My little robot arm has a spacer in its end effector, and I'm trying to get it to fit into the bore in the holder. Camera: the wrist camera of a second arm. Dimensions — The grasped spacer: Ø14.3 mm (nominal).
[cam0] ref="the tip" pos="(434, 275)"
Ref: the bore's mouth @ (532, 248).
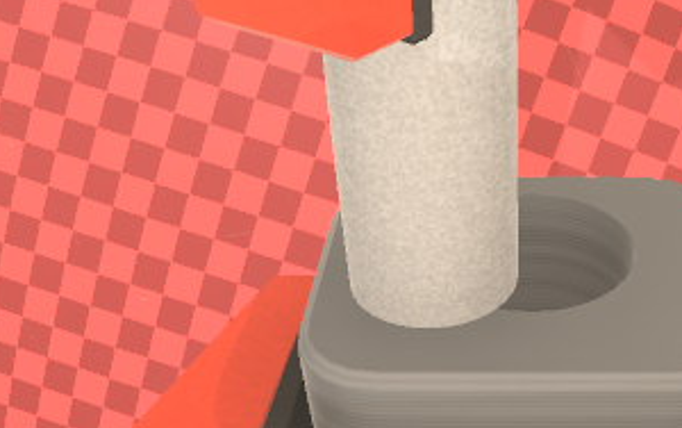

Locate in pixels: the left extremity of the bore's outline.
(429, 251)

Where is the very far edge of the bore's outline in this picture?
(526, 195)

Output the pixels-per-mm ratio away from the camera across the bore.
6.4

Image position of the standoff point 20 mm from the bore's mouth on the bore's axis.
(532, 35)

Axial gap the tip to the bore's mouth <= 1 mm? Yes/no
Yes

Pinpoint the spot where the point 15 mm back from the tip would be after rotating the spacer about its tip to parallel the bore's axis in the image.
(423, 115)

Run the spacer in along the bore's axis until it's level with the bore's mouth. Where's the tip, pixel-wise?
(434, 276)

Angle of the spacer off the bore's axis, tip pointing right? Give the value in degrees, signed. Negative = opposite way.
0

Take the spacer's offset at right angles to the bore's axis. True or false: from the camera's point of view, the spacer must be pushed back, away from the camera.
True

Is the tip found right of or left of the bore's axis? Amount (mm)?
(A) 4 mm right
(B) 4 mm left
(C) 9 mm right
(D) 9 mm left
D

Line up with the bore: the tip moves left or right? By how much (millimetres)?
9 mm right
